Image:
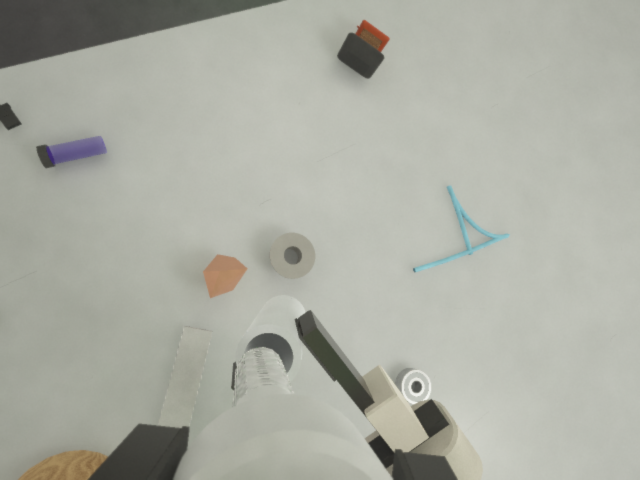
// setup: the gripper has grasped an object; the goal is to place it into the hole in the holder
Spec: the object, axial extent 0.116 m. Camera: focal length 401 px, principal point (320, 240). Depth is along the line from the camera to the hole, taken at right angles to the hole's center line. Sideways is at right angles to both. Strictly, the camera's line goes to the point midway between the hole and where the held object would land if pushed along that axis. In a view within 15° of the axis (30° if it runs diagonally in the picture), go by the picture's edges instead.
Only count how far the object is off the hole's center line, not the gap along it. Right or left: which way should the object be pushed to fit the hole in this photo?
It should be pushed to the right.

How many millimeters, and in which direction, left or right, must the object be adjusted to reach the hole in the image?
1.5 mm, right

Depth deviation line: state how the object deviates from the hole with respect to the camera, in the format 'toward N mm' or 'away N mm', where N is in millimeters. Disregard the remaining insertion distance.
away 5.3 mm

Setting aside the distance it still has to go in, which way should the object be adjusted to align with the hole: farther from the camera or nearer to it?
Nearer

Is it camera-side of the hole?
No.

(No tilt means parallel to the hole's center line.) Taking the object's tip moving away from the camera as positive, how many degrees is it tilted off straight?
9°

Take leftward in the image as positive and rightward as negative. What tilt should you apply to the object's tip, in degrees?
-7°
